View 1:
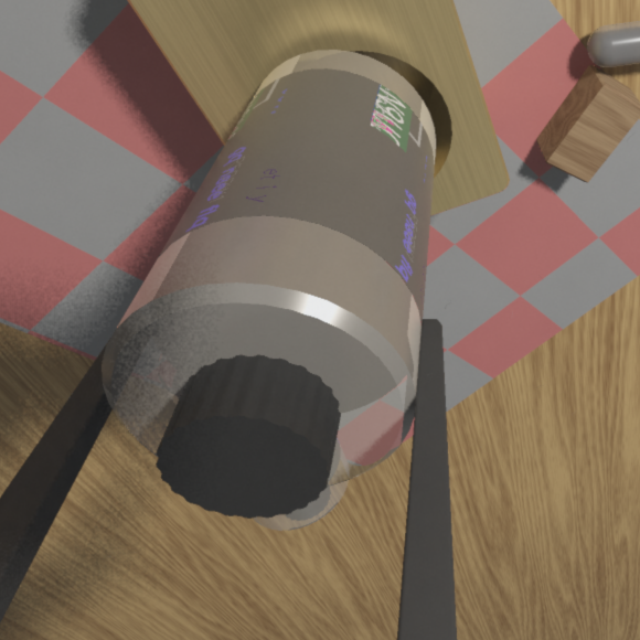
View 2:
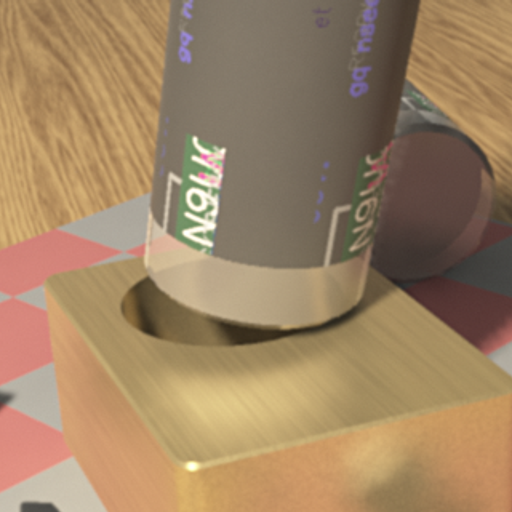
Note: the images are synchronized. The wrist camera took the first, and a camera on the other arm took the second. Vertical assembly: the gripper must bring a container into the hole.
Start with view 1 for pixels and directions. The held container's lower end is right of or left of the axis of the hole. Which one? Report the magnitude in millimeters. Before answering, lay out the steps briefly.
Leading end at (346, 136), hole at (364, 135)
Gap along the axis ≈ 5.7 mm
Pushed straight in, it lands at (345, 125)
Its miss has a component of 18.1 px left
Scale that way ≈ 3.74 px/mm
Offset = 18.1 / 3.74 = 4.8 mm
=> 4.8 mm left
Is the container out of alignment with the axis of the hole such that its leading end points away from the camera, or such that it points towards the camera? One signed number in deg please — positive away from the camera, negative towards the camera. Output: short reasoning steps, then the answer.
Leading end at (346, 136)
50 mm back along its center line: (314, 240)
If it were straight, that would be at (359, 254)
The difference has a component of 15.6 px towards the camera
At about 3.65 px/mm, that's 15.6 / 3.65 = 4.3 mm
Its rear end leans asin(4.3 / 50) = 5° that way, so its leading end points away from the camera
=> 5
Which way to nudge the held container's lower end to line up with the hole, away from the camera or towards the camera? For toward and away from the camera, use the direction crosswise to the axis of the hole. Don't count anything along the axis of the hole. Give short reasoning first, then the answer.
View 1: leading end at (346, 136), hole at (364, 135)
View 2: leading end at (253, 278), hole at (231, 298)
Let g be the gap along the axis, d the offset away from view 1's camera, and s the offset to the right in view 1
s ≈ -4.8 mm
In view 1 it looks -0.3 mm out along the axis: 0.5 g + 0.86 d + 0.02 s = -0.3
In view 2 it looks 3.9 mm out along the axis: 0.92 g + 0.4 d - 0.02 s = 3.9
Solving: g = 5.7 mm, d = -3.5 mm
=> away
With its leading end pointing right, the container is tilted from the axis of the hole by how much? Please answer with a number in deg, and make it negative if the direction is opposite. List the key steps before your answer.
Leading end at (346, 136)
50 mm back along its center line: (314, 240)
If it were straight, that would be at (359, 254)
The difference has a component of 41.7 px left
At about 4.84 px/mm, that's 41.7 / 4.84 = 8.6 mm
Its rear end leans asin(8.6 / 50) = 10° that way, so its leading end points right
=> 10
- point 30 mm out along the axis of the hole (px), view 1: (373, 198)
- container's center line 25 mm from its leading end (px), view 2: (269, 170)
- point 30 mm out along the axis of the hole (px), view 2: (223, 166)
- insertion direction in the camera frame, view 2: [0.06, 0.86, 0.50]
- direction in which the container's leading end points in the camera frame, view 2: [-0.11, 0.82, 0.56]
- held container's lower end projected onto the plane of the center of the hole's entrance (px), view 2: (254, 302)
